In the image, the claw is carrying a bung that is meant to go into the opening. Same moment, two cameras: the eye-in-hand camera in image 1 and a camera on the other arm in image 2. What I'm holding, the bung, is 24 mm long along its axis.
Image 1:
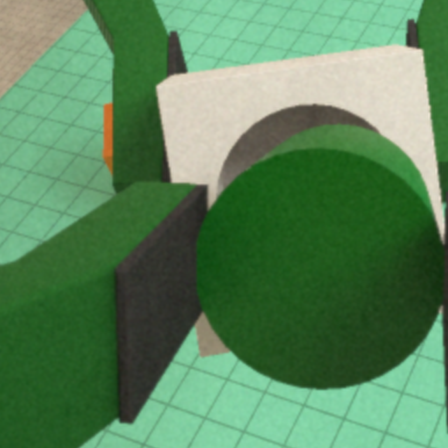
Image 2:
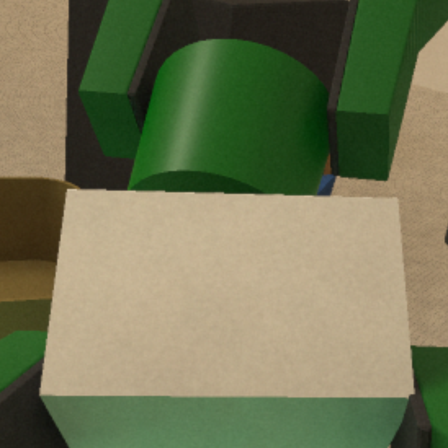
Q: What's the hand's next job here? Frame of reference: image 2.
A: Swing the bung's rear end 11° left and 2° toward the camera, pivoting on its leading end. Shift the bung 3.2 mm right and 1.5 mm toward the camera. Then slide it straight in.

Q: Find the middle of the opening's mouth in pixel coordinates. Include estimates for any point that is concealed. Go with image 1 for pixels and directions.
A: (312, 197)

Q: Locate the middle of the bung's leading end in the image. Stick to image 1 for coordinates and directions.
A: (339, 214)

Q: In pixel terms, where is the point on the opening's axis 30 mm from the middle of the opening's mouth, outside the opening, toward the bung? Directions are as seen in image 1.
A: (327, 245)

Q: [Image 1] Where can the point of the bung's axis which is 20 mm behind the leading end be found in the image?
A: (324, 260)

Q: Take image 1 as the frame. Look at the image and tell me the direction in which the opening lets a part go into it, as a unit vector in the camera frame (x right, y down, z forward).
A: [-0.17, -0.10, 0.98]

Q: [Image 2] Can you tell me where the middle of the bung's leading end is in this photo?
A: (212, 228)

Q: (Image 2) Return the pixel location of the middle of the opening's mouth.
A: (233, 272)

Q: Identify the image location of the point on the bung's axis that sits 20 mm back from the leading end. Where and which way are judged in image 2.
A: (240, 129)

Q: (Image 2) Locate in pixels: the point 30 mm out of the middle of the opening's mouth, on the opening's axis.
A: (236, 109)

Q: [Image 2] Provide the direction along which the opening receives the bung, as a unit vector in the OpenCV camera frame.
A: [0.02, 0.89, -0.46]

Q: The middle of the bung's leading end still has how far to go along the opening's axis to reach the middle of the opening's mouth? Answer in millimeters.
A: 8.3 mm

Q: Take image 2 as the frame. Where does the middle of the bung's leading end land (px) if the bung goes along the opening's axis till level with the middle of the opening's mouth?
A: (211, 277)

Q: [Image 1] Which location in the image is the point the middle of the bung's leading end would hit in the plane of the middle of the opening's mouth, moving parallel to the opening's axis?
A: (334, 203)
